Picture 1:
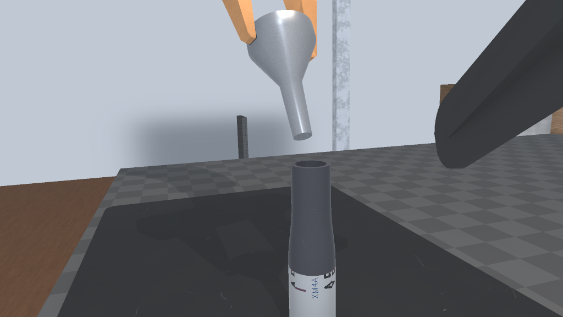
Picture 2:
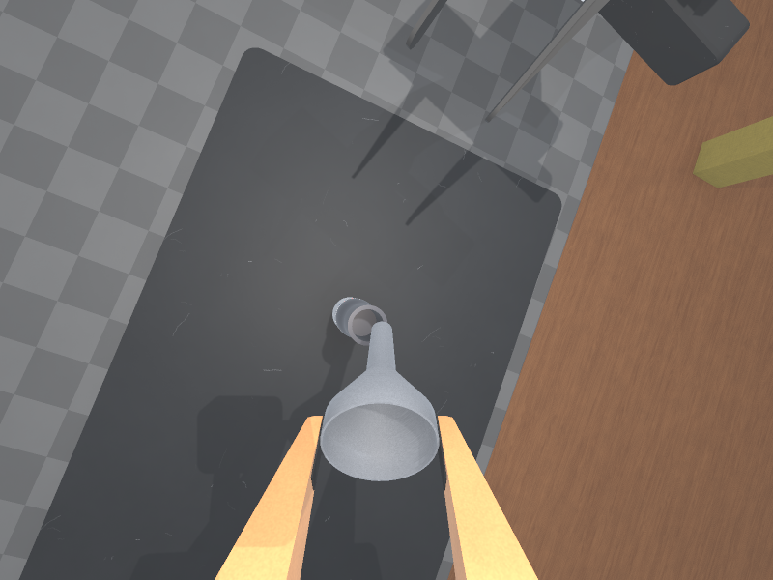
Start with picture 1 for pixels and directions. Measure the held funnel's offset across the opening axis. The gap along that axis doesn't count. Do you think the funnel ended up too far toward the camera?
Yes

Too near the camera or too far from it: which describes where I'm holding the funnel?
Too near the camera.

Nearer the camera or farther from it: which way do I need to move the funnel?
Farther from it.

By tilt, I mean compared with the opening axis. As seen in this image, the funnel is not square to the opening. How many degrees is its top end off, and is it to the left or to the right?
12 degrees, to the left

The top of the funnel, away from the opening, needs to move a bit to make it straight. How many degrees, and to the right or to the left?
12° to the right

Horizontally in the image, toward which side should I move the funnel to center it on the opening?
The right.

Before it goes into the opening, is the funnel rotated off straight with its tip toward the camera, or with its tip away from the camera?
It's rotated with its tip toward the camera.

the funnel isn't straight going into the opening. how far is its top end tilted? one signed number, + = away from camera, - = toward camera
+29°

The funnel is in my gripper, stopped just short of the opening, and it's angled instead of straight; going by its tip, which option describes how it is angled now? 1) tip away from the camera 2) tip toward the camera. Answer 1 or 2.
2
